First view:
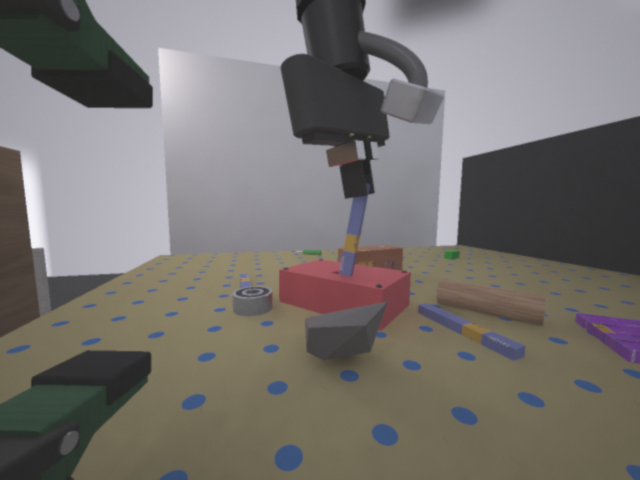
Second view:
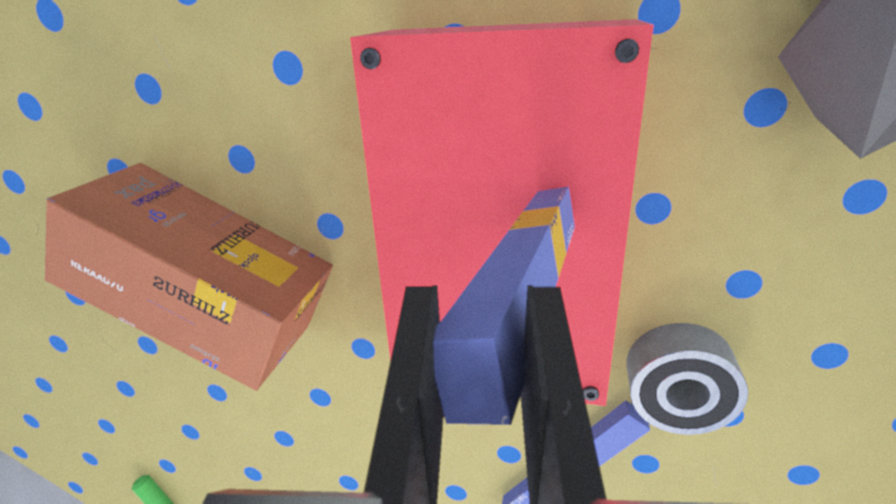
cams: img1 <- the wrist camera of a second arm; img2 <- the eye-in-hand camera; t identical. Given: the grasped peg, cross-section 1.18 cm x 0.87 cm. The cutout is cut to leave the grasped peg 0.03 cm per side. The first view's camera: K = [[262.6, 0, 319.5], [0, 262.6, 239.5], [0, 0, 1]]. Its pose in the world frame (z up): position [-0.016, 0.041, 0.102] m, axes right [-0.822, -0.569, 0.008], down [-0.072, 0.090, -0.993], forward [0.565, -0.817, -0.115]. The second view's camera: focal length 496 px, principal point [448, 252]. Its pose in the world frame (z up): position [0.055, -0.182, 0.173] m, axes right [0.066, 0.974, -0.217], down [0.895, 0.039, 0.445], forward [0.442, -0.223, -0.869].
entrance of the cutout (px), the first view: [338, 272]
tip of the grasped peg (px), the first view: [345, 274]
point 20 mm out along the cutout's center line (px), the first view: [339, 253]
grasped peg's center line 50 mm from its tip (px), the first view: [355, 225]
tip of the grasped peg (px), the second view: [556, 208]
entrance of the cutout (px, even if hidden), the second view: [528, 245]
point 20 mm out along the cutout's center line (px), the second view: [522, 278]
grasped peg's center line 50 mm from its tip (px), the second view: [525, 269]
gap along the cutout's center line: 1.4 mm
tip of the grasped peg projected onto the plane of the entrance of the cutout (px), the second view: [556, 207]
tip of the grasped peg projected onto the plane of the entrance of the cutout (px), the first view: [345, 276]

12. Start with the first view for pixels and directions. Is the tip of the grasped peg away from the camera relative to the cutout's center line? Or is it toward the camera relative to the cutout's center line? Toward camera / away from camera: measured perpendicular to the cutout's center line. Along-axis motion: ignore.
toward

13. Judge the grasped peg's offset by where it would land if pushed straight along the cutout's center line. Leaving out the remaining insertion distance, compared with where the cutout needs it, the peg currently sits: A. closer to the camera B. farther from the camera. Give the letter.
A

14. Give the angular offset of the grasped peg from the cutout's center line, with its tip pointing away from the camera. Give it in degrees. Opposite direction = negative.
-1

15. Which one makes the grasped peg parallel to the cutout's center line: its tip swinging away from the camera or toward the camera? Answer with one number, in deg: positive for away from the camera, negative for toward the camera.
1

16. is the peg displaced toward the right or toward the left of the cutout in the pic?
toward the right

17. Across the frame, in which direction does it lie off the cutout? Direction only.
right

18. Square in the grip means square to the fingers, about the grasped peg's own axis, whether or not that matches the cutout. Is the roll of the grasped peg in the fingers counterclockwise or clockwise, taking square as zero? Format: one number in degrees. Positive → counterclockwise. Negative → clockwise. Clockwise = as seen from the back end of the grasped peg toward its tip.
11

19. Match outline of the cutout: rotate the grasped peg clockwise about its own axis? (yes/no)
yes

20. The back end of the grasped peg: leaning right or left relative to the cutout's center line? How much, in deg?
right, 9°

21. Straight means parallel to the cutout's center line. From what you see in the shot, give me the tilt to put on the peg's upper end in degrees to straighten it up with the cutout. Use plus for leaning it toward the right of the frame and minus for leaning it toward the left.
-9°

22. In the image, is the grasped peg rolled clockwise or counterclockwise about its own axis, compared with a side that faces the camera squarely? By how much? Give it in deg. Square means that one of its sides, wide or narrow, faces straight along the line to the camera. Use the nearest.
Hard to tell from this view: somewhere between 46° clockwise and 7° clockwise. I'd look again from closer, or from another side.
